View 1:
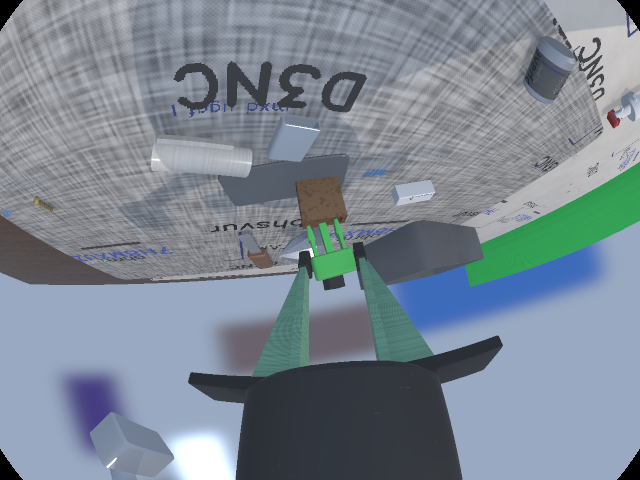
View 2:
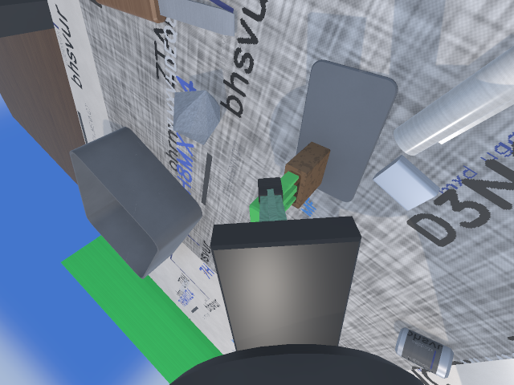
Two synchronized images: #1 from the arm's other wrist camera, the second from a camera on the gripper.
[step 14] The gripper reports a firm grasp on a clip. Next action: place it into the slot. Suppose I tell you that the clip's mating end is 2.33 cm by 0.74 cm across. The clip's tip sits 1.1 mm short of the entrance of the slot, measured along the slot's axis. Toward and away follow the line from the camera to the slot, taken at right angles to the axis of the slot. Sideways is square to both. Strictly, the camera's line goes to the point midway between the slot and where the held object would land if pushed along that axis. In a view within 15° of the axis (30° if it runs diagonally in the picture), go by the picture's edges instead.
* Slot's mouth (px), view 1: (324, 222)
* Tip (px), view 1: (321, 224)
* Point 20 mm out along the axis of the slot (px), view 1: (330, 250)
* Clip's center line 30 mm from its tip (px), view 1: (334, 266)
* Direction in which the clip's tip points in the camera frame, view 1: [-0.27, -0.92, 0.27]
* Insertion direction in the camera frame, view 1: [-0.18, -0.94, 0.29]
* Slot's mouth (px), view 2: (292, 187)
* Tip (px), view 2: (292, 185)
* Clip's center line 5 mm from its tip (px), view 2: (287, 190)
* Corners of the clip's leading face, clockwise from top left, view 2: (287, 170), (298, 176), (295, 199), (286, 194)
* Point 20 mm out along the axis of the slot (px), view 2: (274, 205)
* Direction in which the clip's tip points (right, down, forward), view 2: [0.61, -0.60, 0.52]
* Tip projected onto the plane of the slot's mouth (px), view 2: (293, 184)
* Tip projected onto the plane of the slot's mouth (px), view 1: (321, 222)
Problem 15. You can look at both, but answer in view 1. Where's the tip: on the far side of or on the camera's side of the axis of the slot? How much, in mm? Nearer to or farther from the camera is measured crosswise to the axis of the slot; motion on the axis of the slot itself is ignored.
Camera's side, 0.3 mm
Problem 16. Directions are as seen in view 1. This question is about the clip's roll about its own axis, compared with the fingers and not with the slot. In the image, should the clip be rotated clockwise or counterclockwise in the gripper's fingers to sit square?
counterclockwise
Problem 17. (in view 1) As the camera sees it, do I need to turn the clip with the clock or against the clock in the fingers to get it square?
against
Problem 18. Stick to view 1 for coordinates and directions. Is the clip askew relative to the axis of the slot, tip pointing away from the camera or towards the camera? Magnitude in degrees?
Towards, 1°
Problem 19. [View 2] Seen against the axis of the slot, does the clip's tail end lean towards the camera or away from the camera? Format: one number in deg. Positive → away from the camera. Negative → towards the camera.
5
